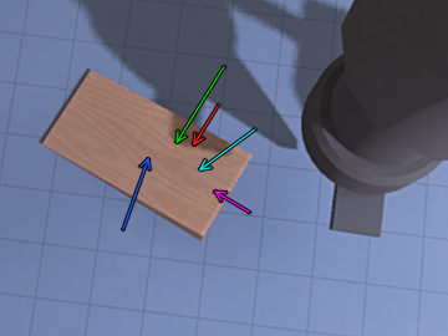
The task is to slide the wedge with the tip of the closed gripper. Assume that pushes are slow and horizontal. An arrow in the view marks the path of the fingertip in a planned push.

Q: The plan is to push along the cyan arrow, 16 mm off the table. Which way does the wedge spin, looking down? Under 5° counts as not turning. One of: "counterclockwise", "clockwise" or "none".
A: clockwise
